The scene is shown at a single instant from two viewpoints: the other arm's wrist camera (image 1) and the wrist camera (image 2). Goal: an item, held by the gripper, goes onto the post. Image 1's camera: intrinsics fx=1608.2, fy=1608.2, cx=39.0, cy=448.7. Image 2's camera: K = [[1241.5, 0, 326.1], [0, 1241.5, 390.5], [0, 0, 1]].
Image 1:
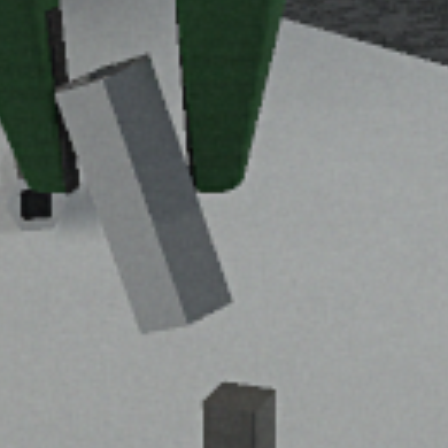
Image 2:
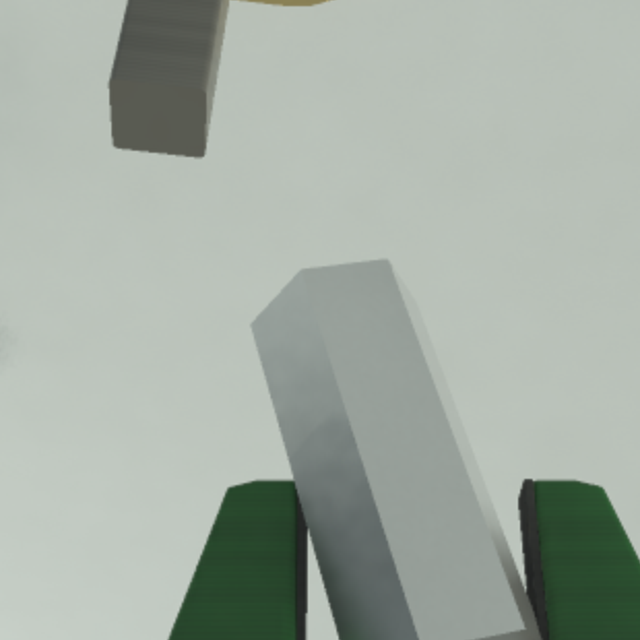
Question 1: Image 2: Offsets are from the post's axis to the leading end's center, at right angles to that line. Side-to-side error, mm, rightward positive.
21 mm
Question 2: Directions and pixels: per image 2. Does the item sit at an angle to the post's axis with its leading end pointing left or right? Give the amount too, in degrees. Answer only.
Left, 18°
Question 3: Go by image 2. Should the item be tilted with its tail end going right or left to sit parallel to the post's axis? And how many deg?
Left, 18°
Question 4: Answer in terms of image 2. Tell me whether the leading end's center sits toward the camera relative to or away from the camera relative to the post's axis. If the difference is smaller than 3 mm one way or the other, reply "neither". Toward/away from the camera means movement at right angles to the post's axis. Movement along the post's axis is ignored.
Away
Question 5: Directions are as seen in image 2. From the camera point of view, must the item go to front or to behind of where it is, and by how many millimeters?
To front, 23 mm
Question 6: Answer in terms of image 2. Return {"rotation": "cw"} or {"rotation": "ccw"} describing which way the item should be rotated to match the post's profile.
{"rotation": "ccw"}
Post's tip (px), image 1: (239, 396)
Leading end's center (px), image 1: (185, 312)
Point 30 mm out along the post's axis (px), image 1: (237, 221)
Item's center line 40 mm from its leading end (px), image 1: (112, 101)
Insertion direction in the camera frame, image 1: [0.06, 0.90, 0.44]
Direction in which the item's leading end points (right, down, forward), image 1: [0.35, 0.89, 0.30]
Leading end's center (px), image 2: (334, 311)
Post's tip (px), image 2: (158, 119)
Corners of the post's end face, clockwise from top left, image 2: (108, 78), (206, 89), (205, 158), (112, 148)
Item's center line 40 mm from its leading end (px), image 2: (438, 627)
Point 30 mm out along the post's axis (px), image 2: (110, 367)
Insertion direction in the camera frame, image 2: [0.06, -0.83, 0.55]
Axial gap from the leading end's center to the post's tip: 3 mm
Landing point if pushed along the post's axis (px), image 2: (335, 289)
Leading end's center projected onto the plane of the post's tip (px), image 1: (186, 328)
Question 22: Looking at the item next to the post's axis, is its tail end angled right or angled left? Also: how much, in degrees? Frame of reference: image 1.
Left, 17°
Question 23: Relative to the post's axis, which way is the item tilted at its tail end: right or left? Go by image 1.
Left
